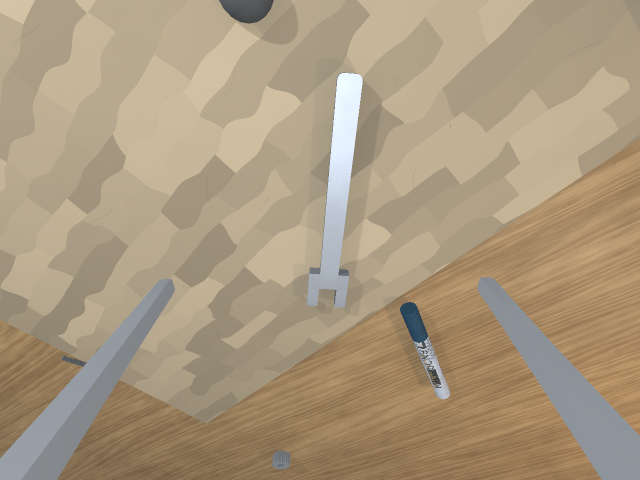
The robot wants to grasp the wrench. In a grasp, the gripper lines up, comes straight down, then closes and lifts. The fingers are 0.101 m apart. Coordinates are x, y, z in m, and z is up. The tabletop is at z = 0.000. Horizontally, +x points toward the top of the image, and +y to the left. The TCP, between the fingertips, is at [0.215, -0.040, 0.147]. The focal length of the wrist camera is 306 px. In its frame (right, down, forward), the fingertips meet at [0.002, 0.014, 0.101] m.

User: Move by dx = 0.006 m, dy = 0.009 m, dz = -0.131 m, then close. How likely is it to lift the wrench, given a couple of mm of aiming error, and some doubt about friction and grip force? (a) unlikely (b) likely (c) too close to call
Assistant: a

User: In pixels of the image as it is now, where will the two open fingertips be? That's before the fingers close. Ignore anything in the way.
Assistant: [238, 159] and [384, 157]

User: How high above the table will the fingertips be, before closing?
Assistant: 0.015 m

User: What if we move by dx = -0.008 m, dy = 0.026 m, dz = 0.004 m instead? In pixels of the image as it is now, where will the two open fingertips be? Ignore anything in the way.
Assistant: [98, 309] and [399, 308]

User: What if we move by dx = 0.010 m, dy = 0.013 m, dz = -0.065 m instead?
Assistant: [197, 188] and [398, 186]

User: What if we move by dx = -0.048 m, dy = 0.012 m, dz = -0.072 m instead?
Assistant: [221, 273] and [386, 272]
